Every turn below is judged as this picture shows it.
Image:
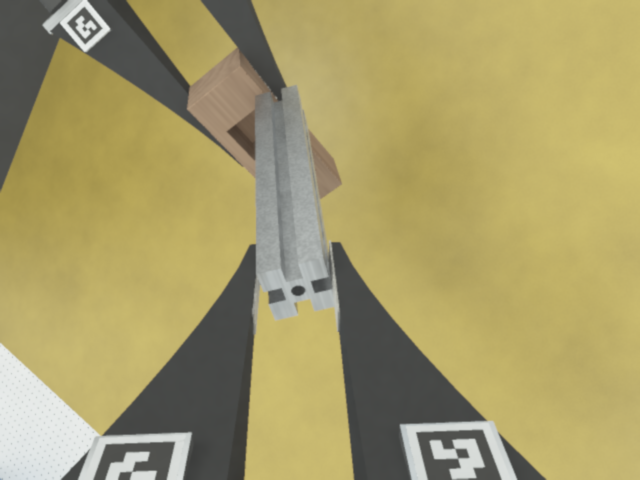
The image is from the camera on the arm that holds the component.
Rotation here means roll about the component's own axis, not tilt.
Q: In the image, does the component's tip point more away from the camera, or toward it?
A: Away
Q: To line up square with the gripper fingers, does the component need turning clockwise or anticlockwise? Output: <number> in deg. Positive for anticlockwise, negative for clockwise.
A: -13
